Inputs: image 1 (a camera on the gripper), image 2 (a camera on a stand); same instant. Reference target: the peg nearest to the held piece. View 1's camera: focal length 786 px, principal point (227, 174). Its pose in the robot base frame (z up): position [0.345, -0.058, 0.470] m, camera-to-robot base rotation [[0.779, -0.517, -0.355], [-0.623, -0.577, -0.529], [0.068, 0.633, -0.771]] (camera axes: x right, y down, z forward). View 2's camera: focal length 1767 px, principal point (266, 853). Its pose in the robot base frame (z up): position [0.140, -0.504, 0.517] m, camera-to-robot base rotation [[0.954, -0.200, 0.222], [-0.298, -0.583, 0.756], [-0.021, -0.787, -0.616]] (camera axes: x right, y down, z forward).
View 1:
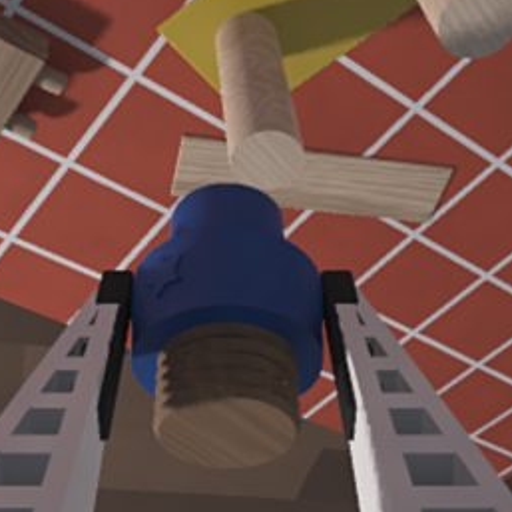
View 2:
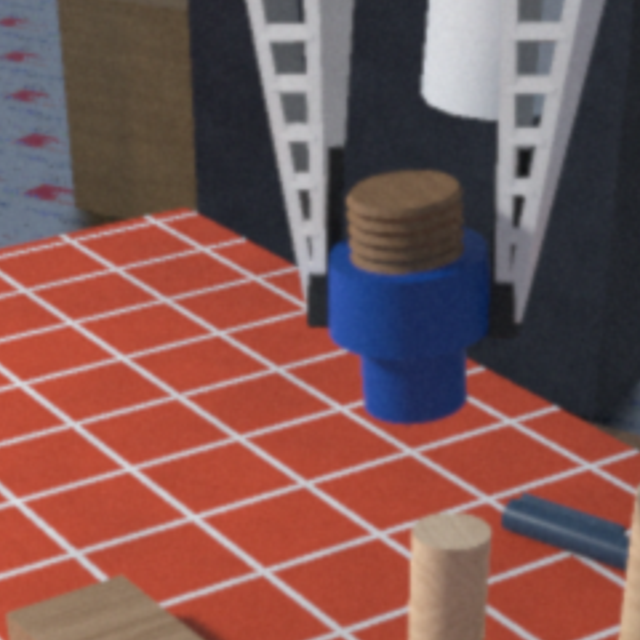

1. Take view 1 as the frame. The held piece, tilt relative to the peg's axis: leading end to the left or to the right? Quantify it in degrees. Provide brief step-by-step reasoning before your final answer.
Leading end at (227, 222)
30 mm back along its center line: (227, 342)
If it were straight, that would be at (238, 336)
The difference has a component of 12.4 px to the left
At about 5.54 px/mm, that's 12.4 / 5.54 = 2.2 mm
Its tail end leans asin(2.2 / 30) = 4° that way, so its leading end points to the right
Answer: 4° right
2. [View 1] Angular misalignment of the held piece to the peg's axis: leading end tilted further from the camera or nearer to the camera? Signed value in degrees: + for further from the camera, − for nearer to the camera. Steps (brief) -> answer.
If it were straight, the held piece would be seen about 43° from end-on
It's seen about 46° from end-on
Its tail end leans 46 - 43 = 3° further from the camera, so its leading end points nearer to the camera
Answer: -3
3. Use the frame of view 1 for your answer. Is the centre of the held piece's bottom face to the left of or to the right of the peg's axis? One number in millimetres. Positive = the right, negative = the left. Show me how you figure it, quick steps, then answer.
Leading end at (227, 222), peg at (267, 161)
Gap along the axis ≈ 27.6 mm
Pushed straight on, it lands at (219, 142)
Its miss has a component of 45.2 px to the left
Scale that way ≈ 4.18 px/mm
Offset = 45.2 / 4.18 = 10.8 mm
Answer: -10.8
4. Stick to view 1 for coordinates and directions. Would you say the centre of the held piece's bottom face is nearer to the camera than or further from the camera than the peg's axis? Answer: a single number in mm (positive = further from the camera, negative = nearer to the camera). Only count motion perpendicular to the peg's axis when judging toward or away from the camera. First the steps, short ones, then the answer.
View 1: leading end at (227, 222), peg at (267, 161)
View 2: leading end at (415, 401), peg at (451, 531)
Let g be the gap along the axis, d the offset away from view 1's camera, and s the offset to the right in view 1
s ≈ -10.8 mm
In view 1 it looks 11.1 mm out along the axis: 0.63 g + 0.78 d + 0.03 s = 11.1
In view 2 it looks 28.7 mm out along the axis: 0.89 g - 0.46 d - 0.07 s = 28.7
Solving: g = 27.5 mm, d = -7.6 mm
Answer: -7.6
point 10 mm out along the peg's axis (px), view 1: (272, 188)
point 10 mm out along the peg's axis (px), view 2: (453, 491)
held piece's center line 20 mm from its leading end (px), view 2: (411, 317)
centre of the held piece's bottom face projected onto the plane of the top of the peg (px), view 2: (412, 511)
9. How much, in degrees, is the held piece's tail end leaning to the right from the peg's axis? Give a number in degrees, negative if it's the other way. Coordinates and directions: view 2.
-5
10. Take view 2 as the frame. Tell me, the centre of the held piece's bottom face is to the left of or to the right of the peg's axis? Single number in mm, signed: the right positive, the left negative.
-9.5
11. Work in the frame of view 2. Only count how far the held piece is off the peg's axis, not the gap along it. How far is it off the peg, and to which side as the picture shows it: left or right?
9.5 mm to the left
